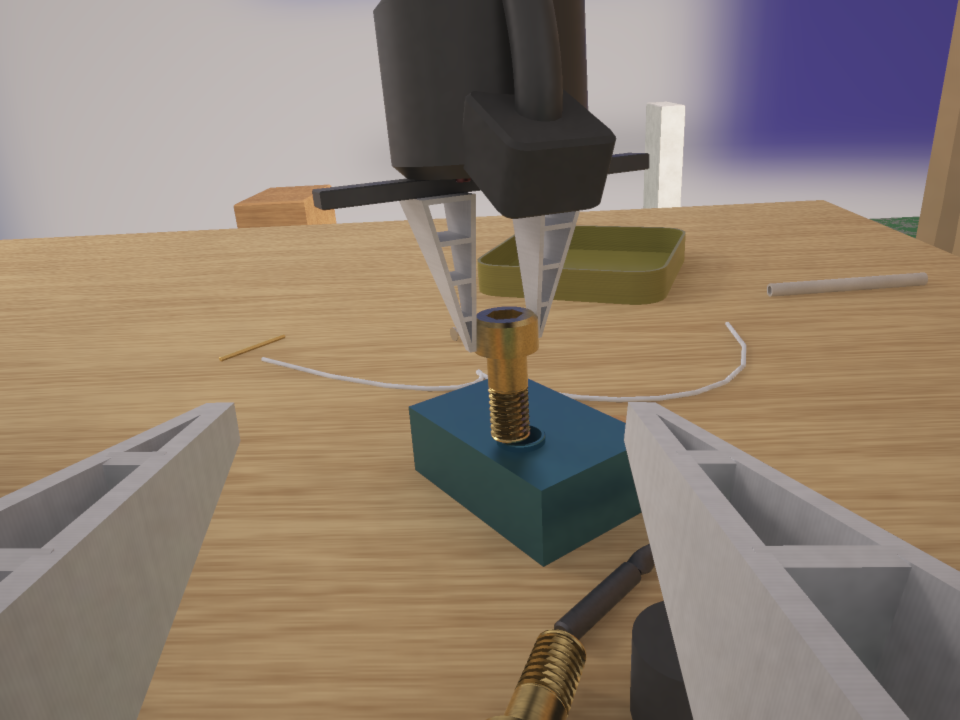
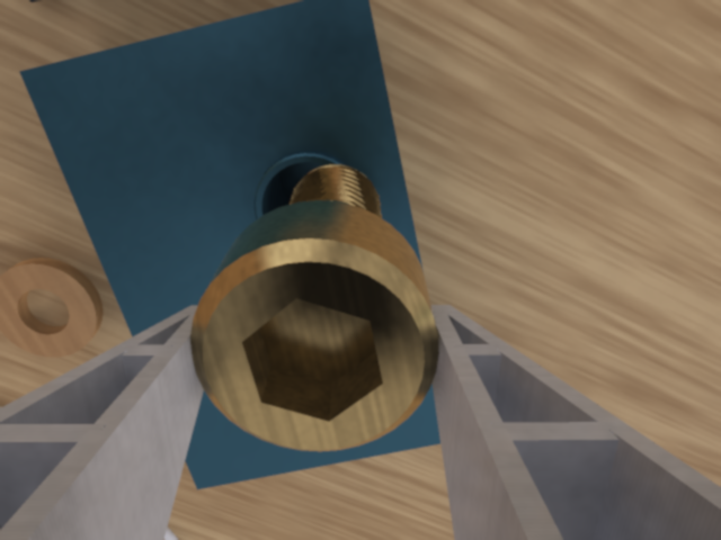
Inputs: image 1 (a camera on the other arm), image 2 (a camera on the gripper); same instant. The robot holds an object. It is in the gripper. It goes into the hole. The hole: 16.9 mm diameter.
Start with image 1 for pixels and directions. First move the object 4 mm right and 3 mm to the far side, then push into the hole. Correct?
Not yet. Swing the object's rear end 2.2° to the near side, pivoting on its tip. Then make that move, and slide it straight in.
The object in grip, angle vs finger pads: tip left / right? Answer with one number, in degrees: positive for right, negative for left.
-0.9
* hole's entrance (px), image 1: (520, 434)
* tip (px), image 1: (510, 435)
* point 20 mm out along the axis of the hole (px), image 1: (518, 389)
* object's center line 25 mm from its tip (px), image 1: (507, 376)
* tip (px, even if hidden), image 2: (335, 206)
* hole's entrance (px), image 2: (308, 208)
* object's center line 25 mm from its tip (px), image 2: (328, 261)
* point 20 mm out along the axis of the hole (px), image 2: (299, 246)
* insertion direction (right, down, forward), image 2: [-0.01, -0.37, 0.93]
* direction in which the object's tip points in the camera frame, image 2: [0.00, -0.41, 0.91]
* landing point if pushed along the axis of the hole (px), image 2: (336, 204)
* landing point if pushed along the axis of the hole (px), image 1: (510, 438)
